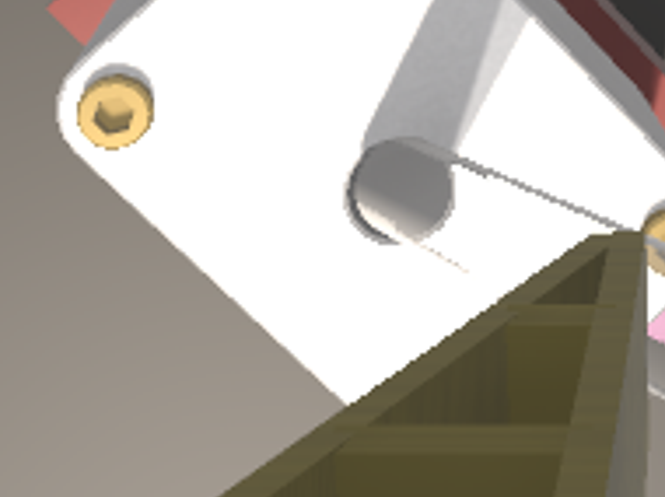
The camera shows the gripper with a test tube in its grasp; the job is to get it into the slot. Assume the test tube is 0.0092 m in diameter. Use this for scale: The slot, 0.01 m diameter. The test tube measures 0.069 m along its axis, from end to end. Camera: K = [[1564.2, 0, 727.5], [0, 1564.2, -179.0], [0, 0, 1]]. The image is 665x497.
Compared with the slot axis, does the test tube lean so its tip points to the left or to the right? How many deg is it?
left, 19.6 deg
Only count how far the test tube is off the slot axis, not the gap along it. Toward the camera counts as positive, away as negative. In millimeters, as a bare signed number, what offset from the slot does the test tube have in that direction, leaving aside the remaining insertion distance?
1.6
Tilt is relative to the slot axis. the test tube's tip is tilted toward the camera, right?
no
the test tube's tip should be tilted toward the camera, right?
yes
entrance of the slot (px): x=400, y=192
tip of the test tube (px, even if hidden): x=398, y=182
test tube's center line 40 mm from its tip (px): x=593, y=281
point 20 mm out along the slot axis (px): x=407, y=275
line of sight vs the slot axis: 20.0 deg
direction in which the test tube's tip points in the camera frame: [-0.54, 0.01, 0.84]
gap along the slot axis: 1.6 mm
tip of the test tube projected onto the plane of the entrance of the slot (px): x=397, y=177
